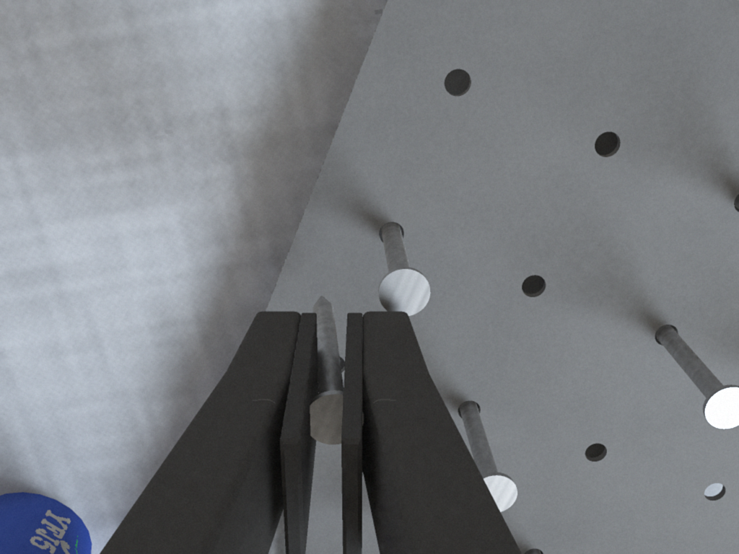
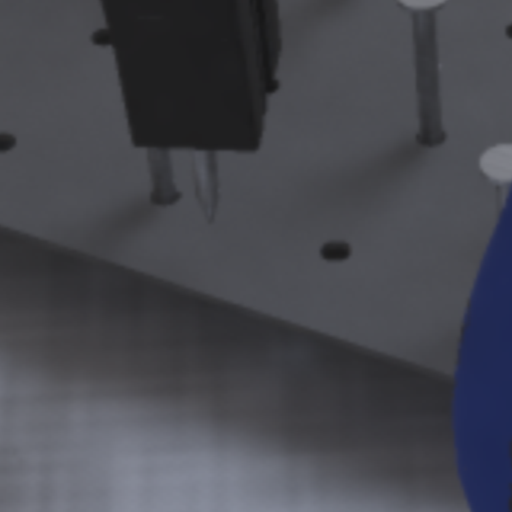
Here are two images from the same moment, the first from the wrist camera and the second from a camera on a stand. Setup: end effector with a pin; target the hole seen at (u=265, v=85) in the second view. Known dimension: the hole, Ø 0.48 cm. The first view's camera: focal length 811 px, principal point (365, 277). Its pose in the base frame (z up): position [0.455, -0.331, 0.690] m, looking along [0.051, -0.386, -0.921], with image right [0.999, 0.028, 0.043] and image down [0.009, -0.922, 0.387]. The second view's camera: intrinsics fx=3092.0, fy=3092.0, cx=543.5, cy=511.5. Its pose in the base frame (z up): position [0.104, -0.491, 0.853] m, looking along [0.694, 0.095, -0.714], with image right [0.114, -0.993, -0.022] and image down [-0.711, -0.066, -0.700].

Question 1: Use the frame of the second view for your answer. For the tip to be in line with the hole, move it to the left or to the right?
Right

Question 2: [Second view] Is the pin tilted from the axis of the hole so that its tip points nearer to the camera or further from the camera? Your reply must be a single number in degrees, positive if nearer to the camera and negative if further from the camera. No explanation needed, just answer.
3

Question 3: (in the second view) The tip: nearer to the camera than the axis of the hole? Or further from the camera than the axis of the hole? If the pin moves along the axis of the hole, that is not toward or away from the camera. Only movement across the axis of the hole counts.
Nearer

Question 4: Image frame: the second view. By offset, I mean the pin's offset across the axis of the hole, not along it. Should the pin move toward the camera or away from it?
away
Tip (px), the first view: (321, 296)
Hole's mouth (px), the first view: (533, 286)
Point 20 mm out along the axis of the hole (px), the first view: (560, 331)
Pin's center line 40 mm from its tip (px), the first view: (333, 409)
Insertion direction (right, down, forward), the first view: [-0.04, -0.39, 0.92]
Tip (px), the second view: (211, 222)
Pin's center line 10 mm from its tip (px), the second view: (205, 169)
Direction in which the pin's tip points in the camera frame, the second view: [0.02, 0.73, 0.68]
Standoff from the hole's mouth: 6 mm
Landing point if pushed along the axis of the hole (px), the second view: (215, 255)
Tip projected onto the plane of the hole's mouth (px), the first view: (321, 283)

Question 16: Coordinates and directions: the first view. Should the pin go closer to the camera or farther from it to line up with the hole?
Farther

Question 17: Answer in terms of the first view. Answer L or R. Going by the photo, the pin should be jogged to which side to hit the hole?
R

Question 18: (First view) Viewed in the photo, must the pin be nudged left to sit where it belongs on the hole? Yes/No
No
